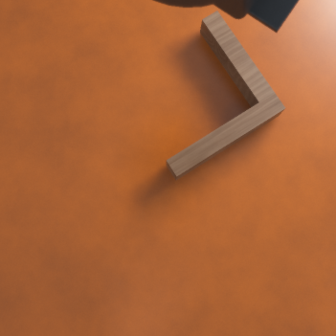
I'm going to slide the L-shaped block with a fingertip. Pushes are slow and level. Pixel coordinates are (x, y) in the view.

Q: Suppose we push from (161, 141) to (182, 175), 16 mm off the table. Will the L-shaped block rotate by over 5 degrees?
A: Yes
